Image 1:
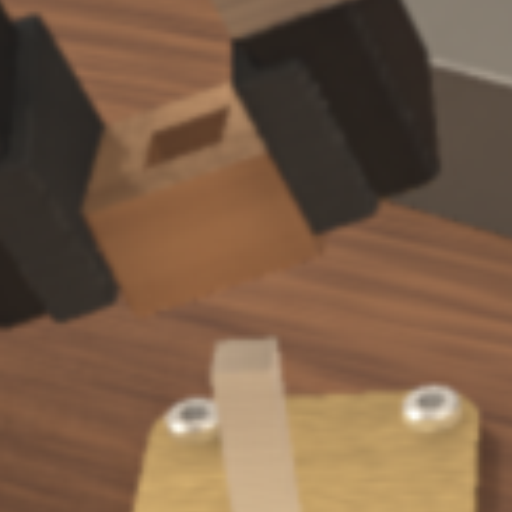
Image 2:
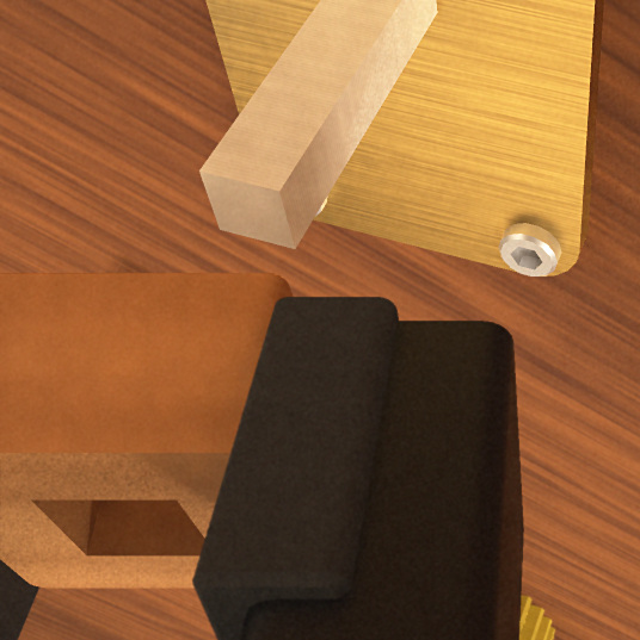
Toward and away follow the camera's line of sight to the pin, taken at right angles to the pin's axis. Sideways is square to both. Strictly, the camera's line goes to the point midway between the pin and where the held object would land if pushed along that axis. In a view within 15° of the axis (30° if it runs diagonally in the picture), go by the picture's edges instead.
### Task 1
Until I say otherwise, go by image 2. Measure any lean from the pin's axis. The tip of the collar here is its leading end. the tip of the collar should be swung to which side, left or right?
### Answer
right

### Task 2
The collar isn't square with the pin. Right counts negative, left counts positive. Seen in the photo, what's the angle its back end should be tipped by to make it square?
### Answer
16°

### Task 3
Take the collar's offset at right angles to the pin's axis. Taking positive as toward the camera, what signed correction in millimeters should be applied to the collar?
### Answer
+2.7 mm

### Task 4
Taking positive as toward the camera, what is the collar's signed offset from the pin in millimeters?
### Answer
-2.7 mm

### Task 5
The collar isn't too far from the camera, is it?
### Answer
Yes, it is.

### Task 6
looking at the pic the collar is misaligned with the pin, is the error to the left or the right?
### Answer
to the right

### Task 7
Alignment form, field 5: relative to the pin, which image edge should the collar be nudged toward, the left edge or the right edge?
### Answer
Left edge

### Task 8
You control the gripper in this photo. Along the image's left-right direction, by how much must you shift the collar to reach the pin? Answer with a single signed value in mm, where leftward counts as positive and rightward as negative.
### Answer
+1.0 mm

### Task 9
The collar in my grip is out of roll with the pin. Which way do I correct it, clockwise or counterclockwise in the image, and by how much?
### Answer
Clockwise, by 2°.
